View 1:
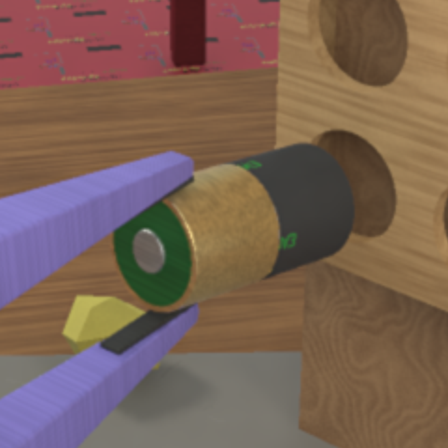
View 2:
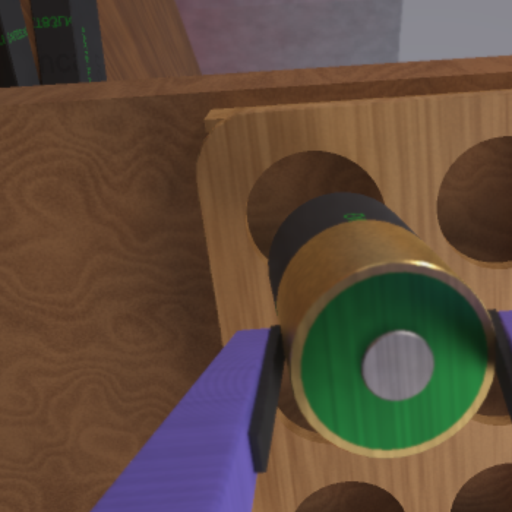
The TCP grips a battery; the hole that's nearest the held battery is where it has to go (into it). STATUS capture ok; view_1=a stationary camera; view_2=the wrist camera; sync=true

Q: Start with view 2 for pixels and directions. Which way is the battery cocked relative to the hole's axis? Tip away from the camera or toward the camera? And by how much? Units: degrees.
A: away, 4°
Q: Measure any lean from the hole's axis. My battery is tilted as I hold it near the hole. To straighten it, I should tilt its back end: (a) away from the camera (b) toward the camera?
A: a
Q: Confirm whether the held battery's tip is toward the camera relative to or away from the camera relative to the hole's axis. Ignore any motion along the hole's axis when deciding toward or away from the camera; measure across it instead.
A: away
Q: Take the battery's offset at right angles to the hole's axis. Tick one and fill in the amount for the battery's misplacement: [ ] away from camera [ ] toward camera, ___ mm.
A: Away from camera, 3.9 mm
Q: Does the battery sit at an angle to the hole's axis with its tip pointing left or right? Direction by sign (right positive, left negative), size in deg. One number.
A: -6
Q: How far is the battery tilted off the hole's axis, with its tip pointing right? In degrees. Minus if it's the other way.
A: -6
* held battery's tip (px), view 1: (310, 201)
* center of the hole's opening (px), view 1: (347, 186)
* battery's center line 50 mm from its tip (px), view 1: (181, 241)
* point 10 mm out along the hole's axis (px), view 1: (326, 198)
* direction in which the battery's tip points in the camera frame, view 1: [0.73, -0.29, 0.62]
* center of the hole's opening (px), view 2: (316, 220)
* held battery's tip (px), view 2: (342, 264)
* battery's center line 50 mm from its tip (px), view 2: (383, 340)
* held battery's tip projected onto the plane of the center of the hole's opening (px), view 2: (339, 234)
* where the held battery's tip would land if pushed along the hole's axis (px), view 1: (360, 174)
